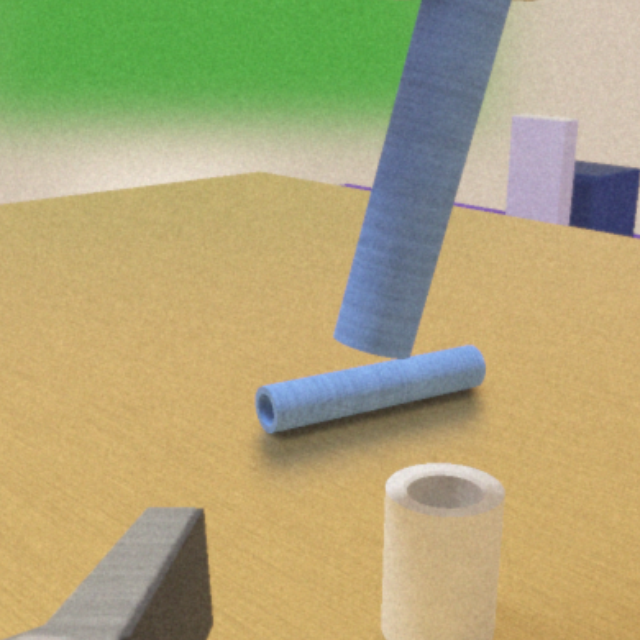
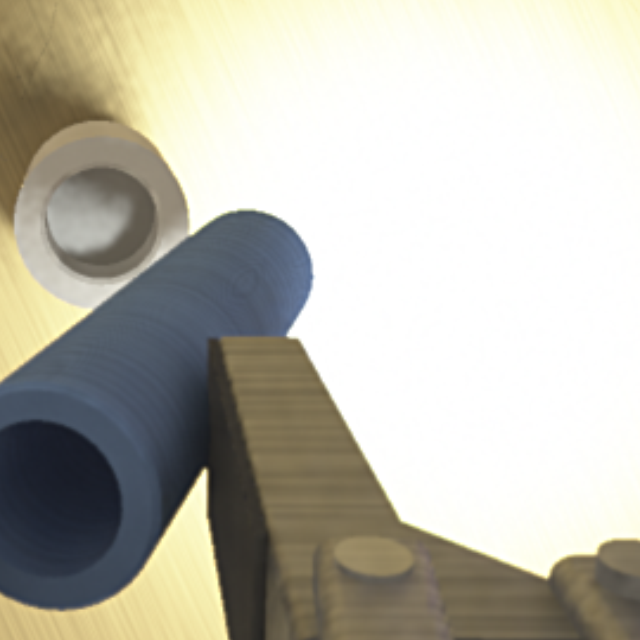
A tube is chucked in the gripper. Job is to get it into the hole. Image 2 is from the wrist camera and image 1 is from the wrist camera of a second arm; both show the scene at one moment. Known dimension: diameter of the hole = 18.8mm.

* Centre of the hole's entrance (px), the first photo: (444, 488)
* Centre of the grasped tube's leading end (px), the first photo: (371, 345)
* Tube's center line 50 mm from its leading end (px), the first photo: (432, 123)
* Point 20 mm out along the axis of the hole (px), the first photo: (449, 413)
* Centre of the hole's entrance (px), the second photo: (101, 223)
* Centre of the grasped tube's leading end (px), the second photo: (248, 272)
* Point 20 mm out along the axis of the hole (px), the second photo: (103, 241)
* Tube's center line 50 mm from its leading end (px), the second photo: (174, 353)
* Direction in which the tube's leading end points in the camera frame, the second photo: [0.34, -0.11, 0.93]
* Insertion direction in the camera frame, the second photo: [0.08, -0.10, 0.99]
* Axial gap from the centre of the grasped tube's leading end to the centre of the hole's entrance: 38 mm
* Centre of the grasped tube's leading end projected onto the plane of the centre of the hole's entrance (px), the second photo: (221, 233)
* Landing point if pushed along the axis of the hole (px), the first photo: (368, 498)
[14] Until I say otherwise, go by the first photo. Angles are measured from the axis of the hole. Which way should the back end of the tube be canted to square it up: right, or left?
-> It should be canted left.
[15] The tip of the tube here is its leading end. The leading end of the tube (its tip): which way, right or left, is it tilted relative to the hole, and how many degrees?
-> Left, 13°
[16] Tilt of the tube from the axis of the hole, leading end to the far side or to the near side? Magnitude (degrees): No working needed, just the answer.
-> Near side, 7°
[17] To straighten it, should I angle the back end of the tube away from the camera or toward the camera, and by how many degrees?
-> Toward the camera, 7 degrees
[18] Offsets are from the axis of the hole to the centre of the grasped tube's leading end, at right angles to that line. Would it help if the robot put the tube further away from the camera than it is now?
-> Yes
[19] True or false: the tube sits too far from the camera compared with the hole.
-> False
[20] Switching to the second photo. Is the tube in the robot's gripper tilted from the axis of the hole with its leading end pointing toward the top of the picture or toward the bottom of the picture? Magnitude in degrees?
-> Up, 1°
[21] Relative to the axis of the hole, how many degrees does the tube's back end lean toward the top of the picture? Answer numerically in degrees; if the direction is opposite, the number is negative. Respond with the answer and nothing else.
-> -1
